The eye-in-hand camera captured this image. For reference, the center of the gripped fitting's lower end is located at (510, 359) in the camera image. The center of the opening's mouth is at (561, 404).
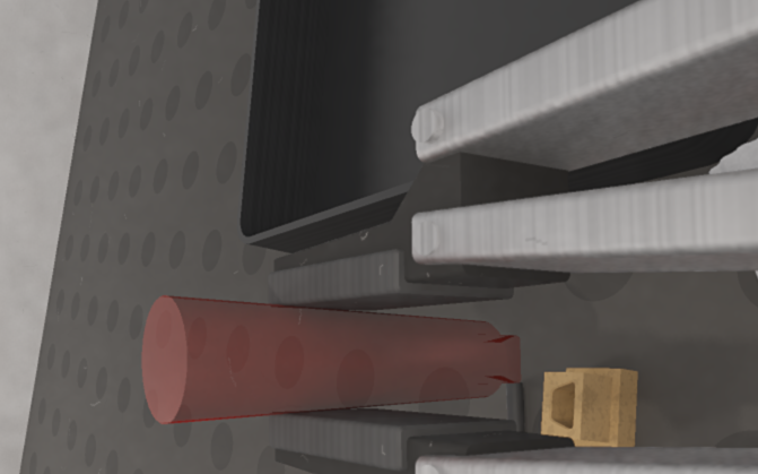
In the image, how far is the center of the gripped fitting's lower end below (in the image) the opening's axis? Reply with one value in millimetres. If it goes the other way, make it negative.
-8
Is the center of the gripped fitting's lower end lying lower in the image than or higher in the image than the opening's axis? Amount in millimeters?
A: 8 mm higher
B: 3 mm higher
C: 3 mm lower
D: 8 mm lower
A
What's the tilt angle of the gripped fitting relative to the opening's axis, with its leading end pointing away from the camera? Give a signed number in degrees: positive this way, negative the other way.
2
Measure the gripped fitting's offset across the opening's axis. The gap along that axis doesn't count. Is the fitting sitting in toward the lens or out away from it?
in
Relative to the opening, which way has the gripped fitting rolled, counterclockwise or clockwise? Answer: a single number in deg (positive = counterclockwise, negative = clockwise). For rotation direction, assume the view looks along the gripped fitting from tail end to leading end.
0
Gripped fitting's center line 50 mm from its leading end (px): (317, 359)
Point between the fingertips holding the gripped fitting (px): (322, 359)
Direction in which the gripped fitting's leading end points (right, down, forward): [0.88, 0.03, 0.48]
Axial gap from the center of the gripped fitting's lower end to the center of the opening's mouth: 19 mm
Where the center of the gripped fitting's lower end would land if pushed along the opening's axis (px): (572, 369)
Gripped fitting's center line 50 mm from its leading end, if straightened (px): (316, 327)
